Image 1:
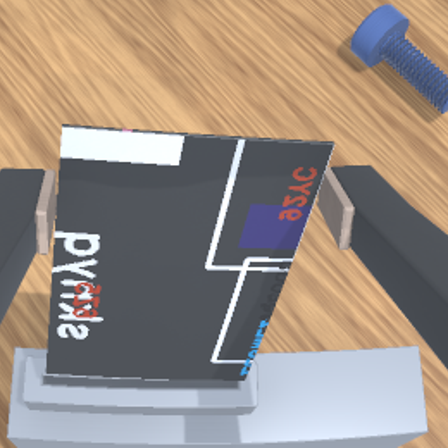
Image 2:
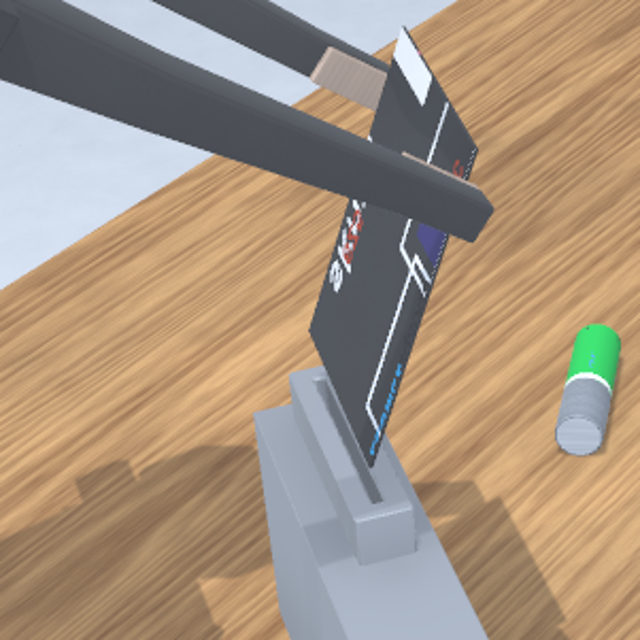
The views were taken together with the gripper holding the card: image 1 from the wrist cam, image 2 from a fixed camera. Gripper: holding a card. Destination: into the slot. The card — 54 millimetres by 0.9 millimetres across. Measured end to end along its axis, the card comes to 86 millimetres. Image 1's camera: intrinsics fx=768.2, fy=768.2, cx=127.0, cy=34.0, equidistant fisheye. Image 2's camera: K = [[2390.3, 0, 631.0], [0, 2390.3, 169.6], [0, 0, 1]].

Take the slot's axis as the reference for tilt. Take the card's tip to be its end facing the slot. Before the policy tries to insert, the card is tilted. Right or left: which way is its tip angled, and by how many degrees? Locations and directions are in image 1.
Left, 6.2 degrees

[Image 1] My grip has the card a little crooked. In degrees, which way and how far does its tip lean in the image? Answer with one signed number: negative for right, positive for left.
6.2°

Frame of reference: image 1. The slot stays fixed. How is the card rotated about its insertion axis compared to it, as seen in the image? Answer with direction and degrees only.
counterclockwise 1.6 degrees

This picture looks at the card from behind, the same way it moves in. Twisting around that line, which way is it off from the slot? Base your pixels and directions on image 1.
Counterclockwise.

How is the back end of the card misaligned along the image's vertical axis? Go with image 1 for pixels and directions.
Tilted up

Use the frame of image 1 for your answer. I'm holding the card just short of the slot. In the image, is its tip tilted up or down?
Down

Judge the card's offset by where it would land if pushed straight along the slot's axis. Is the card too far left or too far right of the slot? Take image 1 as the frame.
right

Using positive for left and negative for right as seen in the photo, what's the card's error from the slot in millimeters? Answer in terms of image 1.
-1 mm

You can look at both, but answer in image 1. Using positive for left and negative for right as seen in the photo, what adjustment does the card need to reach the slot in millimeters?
+1 mm

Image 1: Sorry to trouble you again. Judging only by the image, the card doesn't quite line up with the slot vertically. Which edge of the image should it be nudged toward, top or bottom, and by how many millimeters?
Top, 1 mm

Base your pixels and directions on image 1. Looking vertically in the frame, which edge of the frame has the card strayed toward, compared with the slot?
The bottom edge
